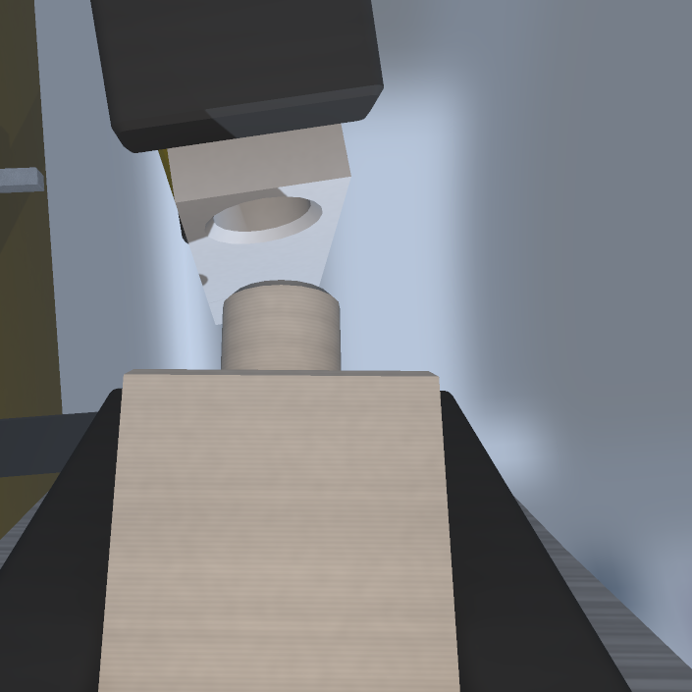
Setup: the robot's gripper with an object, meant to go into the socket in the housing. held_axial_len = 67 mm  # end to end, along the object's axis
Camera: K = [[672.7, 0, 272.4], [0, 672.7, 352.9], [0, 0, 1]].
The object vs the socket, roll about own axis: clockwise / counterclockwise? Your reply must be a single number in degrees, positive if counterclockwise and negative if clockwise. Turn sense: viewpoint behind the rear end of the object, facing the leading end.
1

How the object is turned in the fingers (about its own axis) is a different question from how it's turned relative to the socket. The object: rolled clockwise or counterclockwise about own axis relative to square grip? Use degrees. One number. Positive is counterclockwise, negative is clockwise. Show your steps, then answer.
Across its leading end, its midline runs from (238, 363) to (323, 364)
Square in the fingers, that would run from (238, 363) to (323, 364)
So it's rolled about 0°
=> 0

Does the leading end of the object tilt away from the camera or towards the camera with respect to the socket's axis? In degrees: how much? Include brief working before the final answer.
If it were straight, the object would be seen about 81° from end-on
It's seen about 73° from end-on
Its rear end leans 81 - 73 = 8° towards the camera, so its leading end points away from the camera
=> 8° away

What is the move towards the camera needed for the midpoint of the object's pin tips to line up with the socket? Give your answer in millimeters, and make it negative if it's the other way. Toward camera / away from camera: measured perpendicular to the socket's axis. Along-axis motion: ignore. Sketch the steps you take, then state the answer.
Leading end at (280, 364), socket at (263, 272)
Gap along the axis ≈ 12.3 mm
Pushed straight in, it lands at (258, 232)
Its miss has a component of 40.1 px towards the camera
Scale that way ≈ 3.15 px/mm
Offset = 40.1 / 3.15 = 12.7 mm
=> -12.7

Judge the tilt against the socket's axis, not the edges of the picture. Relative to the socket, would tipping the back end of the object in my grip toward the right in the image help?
Yes

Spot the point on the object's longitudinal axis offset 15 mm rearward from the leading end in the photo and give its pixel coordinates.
(279, 541)

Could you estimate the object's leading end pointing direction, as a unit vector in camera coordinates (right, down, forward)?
[0.01, -0.95, 0.30]

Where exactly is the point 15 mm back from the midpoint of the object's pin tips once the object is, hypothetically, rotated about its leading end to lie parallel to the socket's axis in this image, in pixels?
(310, 538)
